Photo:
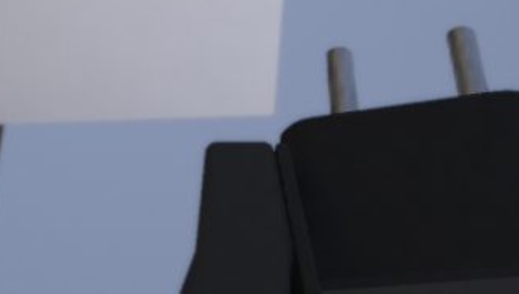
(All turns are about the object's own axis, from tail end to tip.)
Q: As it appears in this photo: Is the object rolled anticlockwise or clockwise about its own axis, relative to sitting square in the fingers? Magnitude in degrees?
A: 23 deg anticlockwise
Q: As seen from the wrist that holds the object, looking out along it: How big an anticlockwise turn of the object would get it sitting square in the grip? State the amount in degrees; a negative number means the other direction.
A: -23
